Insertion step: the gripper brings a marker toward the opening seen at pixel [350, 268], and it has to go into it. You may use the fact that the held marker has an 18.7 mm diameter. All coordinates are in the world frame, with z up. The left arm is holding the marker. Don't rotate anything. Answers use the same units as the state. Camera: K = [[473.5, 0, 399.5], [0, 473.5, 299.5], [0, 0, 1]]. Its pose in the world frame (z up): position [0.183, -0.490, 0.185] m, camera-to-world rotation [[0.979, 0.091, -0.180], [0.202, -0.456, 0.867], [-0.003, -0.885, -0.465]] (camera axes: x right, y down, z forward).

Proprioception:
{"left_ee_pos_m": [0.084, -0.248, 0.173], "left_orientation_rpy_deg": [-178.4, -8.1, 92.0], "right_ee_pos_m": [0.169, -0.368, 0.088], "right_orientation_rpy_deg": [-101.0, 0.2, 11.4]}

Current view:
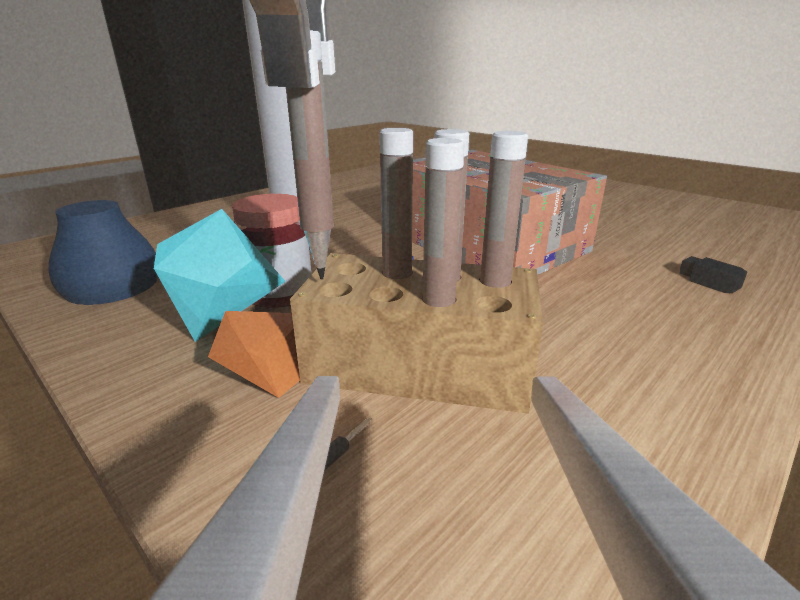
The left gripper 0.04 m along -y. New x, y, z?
[0.084, -0.288, 0.173]
